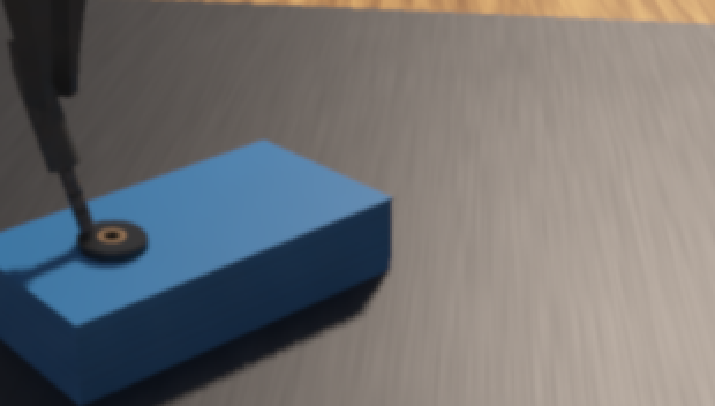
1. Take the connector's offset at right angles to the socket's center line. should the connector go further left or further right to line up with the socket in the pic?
further right
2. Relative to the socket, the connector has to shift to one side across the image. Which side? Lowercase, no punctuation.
right
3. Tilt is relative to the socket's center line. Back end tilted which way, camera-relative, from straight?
Away from the camera.
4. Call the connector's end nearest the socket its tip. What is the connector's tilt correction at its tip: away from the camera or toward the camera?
The tip needs 16° away from the camera.
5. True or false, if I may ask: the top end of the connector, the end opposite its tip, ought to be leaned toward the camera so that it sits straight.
True
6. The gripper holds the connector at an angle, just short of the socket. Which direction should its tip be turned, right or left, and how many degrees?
Left, 17 degrees
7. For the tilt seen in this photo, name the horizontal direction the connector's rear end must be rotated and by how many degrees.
Right, 17°
